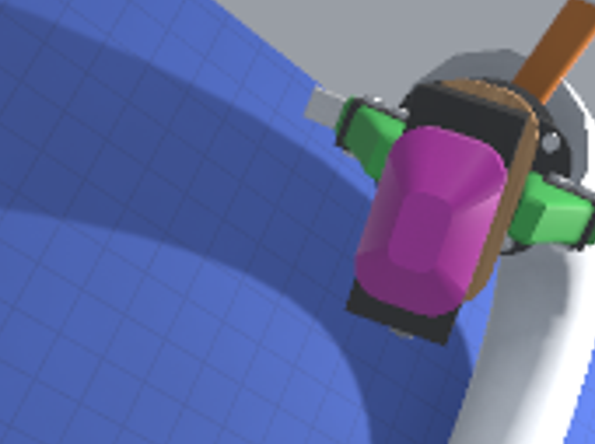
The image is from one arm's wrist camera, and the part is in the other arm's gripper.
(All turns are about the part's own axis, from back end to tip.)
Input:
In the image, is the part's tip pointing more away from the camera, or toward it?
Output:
toward

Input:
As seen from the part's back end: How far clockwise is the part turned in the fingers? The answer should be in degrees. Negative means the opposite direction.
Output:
5
